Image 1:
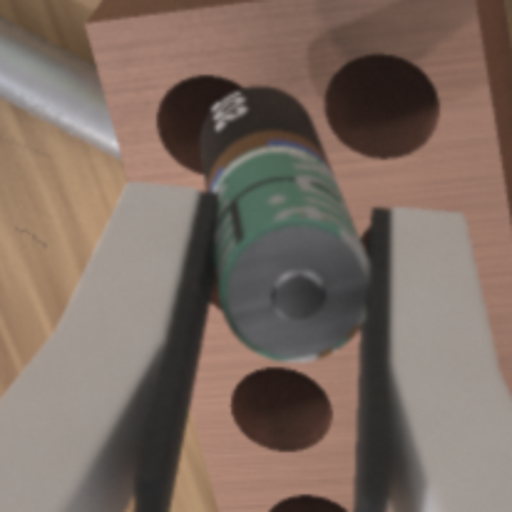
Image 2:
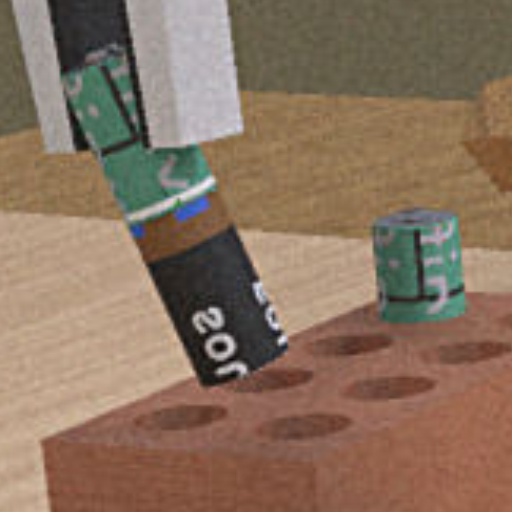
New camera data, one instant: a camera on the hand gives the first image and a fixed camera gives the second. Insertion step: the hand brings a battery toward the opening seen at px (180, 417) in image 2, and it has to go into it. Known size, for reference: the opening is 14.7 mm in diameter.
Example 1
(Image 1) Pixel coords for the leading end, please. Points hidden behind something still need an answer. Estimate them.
[258, 141]
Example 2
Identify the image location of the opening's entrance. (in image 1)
[381, 107]
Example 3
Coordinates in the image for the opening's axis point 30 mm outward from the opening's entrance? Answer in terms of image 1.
[351, 227]
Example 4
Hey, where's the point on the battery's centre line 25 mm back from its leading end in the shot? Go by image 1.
[274, 206]
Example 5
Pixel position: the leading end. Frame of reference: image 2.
[246, 367]
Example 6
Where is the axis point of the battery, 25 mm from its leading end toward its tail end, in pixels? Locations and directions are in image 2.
[175, 214]
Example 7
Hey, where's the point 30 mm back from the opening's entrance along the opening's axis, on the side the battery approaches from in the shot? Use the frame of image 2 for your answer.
[158, 222]
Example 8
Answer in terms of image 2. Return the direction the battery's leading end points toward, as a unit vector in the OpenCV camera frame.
[0.40, 0.90, 0.19]
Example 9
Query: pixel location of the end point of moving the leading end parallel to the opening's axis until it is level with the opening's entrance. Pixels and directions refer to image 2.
[252, 425]
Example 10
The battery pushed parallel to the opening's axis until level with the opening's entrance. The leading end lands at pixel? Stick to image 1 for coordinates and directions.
[270, 110]
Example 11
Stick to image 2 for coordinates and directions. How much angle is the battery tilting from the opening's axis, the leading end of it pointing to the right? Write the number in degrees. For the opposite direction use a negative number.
18
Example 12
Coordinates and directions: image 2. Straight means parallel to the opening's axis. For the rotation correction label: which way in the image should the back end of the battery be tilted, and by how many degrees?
Right, 18°
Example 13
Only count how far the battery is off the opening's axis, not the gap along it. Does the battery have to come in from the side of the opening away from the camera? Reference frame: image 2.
No
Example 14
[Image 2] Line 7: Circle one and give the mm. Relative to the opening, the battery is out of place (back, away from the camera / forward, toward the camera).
Forward, toward the camera, 10 mm
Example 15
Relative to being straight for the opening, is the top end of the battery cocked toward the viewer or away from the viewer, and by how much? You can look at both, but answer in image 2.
Away from the viewer, 4°
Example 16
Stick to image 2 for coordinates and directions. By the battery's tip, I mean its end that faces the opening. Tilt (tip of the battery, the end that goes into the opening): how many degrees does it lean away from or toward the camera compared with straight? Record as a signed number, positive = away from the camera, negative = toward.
-4°
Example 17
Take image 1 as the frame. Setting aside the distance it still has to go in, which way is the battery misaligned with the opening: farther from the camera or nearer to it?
Farther
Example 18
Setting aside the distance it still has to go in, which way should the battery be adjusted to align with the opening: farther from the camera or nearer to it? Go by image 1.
Nearer
